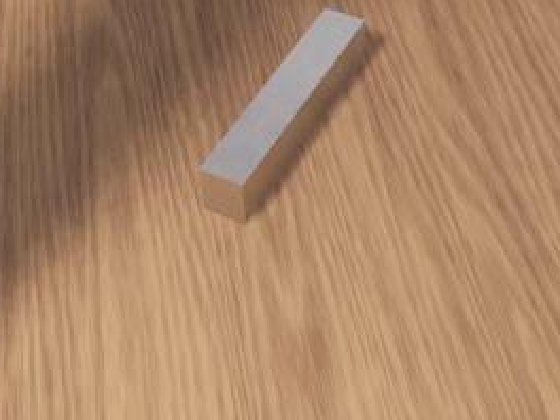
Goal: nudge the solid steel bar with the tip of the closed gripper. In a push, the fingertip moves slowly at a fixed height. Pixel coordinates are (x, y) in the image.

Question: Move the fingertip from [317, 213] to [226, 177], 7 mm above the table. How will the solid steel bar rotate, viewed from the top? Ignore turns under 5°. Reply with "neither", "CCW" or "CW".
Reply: CW
